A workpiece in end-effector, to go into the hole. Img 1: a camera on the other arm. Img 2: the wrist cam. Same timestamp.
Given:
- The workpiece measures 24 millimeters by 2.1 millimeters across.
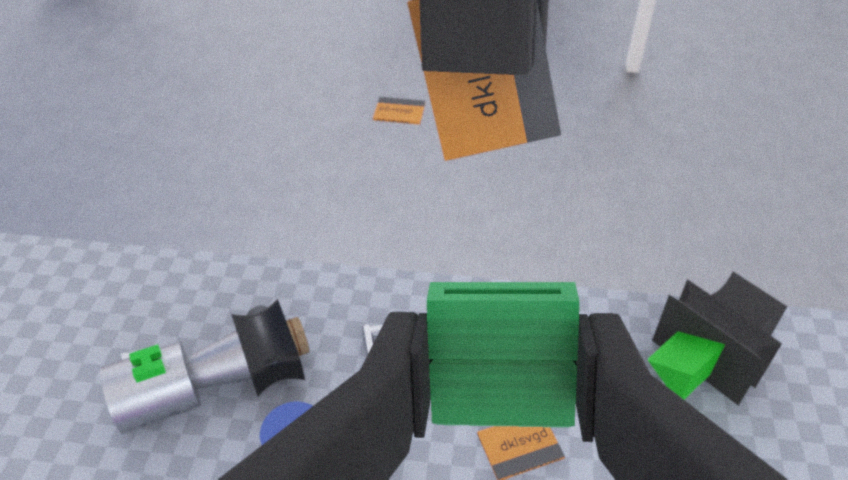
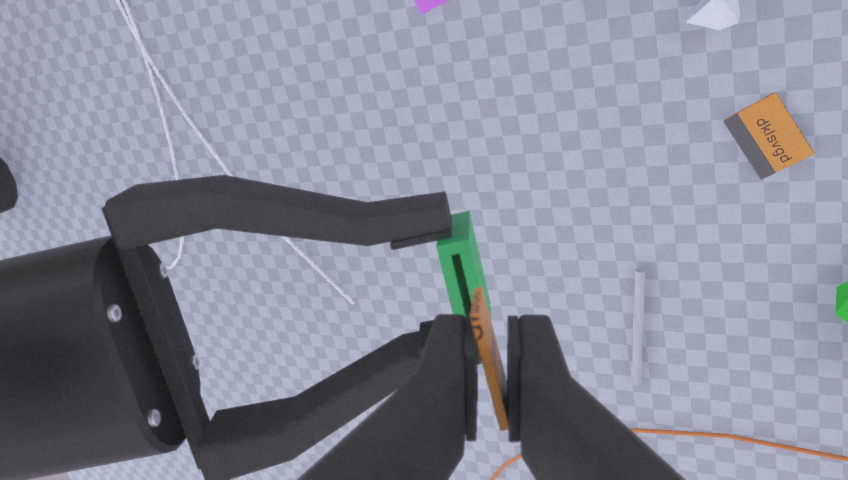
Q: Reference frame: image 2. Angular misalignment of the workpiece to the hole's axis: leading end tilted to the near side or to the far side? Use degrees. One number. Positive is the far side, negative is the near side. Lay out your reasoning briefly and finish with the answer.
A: If it were straight, the workpiece would be seen about 25° from end-on
It's seen about 13° from end-on
Its rear end leans 25 - 13 = 12° to the near side, so its leading end points to the far side
Answer: 12
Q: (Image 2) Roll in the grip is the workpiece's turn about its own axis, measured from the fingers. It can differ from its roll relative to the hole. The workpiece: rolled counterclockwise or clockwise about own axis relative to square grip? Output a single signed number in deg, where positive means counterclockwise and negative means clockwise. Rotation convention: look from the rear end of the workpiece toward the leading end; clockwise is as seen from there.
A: 14
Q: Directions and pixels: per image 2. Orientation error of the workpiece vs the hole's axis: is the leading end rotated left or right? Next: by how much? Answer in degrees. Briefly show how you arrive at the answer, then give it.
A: Leading end at (490,335)
30 mm back along its center line: (490,370)
If it were straight, that would be at (494,398)
The difference has a component of 3.6 px left
At about 5.01 px/mm, that's 3.6 / 5.01 = 0.7 mm
Its rear end leans asin(0.7 / 30) = 1° that way, so its leading end points right
Answer: Right, 1°
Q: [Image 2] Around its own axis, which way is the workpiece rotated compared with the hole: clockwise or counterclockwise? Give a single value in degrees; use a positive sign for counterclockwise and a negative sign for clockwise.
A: 2
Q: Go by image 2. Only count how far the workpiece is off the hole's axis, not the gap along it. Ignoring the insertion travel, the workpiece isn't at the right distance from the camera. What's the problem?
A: It's too close to the camera.
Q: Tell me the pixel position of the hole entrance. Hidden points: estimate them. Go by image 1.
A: (502,290)
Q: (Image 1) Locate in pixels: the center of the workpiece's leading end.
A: (502,147)
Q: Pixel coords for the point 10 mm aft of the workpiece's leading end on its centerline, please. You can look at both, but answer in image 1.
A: (492,99)
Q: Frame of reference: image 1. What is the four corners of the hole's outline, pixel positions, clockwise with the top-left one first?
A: (444,288), (560,288), (561,293), (443,293)
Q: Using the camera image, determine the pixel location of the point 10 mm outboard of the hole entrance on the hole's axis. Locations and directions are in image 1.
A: (501,246)
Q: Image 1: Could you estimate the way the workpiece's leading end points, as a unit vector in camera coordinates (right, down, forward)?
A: [0.24, 0.92, 0.32]
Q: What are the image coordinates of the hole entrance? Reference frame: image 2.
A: (464,294)
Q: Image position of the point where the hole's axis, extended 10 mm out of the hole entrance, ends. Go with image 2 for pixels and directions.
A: (464,308)
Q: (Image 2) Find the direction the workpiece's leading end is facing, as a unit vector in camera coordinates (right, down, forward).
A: [0.09, -0.11, 0.99]
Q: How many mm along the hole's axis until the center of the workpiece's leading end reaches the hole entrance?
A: 29.2 mm
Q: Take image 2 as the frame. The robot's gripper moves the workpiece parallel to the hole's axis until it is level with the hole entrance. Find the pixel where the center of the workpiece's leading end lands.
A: (488,290)
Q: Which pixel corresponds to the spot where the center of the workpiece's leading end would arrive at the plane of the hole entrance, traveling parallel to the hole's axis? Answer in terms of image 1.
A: (502,278)
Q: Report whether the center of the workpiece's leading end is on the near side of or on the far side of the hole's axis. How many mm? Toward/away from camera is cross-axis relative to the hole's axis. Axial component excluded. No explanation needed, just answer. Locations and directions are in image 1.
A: Far side, 6.6 mm
